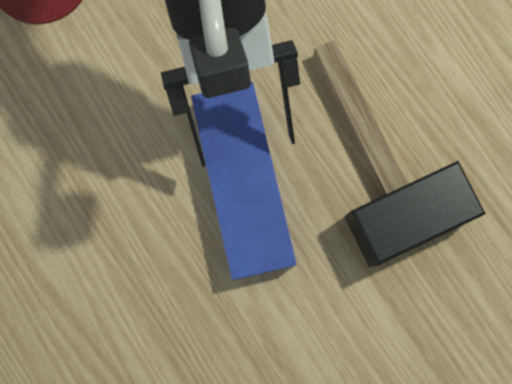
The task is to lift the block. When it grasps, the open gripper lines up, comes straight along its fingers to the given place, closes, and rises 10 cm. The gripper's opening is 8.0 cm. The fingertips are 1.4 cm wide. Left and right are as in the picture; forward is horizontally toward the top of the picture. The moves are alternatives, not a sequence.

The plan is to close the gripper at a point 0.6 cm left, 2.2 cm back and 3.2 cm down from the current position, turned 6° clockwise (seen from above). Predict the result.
It's held firmly, and lifts cleanly.

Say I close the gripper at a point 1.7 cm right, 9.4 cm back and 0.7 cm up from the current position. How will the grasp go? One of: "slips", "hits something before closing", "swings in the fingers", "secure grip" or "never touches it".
never touches it

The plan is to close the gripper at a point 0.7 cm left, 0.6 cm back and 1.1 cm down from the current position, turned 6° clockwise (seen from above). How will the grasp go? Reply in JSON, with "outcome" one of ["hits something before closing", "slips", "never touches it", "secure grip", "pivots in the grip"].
{"outcome": "never touches it"}

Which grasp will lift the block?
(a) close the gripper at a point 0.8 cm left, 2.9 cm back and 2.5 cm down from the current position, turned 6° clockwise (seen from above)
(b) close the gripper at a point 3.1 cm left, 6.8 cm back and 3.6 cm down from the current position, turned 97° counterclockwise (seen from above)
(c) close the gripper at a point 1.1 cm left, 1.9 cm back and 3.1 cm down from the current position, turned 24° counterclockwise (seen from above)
(a)

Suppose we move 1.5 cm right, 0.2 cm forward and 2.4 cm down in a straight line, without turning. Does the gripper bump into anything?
Yes.
